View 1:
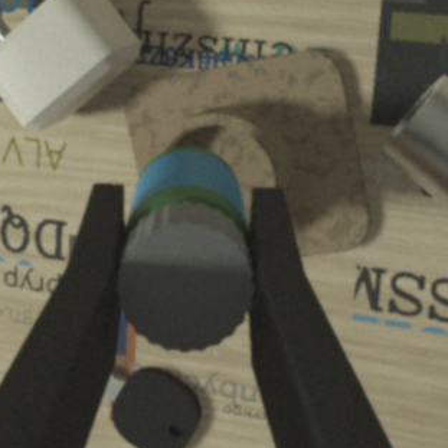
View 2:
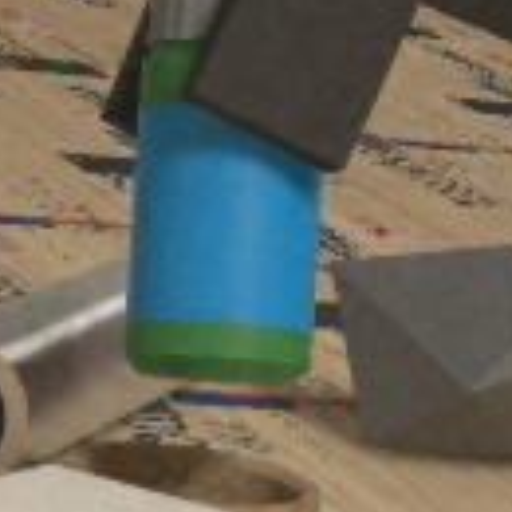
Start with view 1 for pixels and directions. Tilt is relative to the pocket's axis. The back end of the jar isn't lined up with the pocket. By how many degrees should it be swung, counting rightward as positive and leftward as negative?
-16°

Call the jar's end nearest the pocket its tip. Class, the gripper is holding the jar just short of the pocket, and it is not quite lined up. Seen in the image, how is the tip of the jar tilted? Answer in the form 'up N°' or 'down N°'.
up 2°

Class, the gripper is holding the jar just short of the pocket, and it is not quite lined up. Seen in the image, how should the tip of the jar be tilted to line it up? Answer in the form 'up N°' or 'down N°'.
down 2°

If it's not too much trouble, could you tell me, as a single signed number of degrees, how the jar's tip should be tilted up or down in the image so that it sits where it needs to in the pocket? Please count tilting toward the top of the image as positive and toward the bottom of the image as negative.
-2°

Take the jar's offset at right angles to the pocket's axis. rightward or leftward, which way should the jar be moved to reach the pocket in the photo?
rightward

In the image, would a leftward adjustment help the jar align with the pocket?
No

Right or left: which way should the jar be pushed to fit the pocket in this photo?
It should be pushed to the right.
